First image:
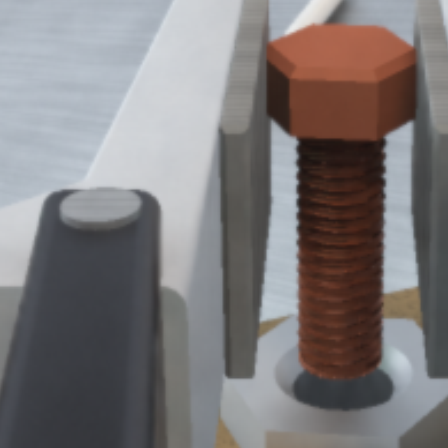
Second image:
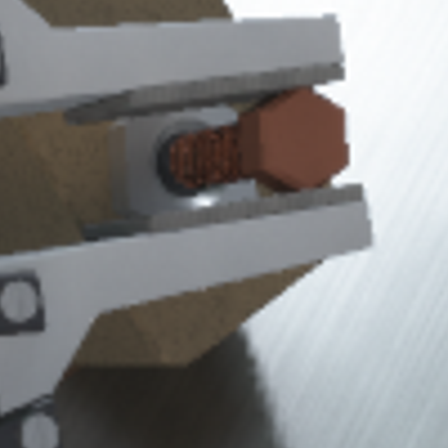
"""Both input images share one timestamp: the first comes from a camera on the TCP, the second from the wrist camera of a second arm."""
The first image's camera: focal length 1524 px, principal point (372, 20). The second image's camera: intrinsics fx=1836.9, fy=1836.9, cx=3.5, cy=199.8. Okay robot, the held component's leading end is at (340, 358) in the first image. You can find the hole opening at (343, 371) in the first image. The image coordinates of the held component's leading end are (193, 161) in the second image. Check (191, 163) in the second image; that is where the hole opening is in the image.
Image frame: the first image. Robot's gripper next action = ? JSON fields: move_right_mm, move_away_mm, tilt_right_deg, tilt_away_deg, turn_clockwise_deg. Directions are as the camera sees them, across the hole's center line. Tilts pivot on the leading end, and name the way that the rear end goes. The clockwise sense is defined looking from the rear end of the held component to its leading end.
{"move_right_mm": 0.3, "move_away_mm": 0.5, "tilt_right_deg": 0, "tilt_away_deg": 0, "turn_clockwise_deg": 0}
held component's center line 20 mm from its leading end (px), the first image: (341, 156)
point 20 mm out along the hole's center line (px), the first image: (344, 171)
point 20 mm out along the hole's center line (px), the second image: (263, 149)
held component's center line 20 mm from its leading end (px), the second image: (266, 146)
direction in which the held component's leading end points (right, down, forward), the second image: [-0.37, 0.07, 0.93]
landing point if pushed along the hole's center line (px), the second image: (188, 162)
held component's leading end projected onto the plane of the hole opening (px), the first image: (340, 374)
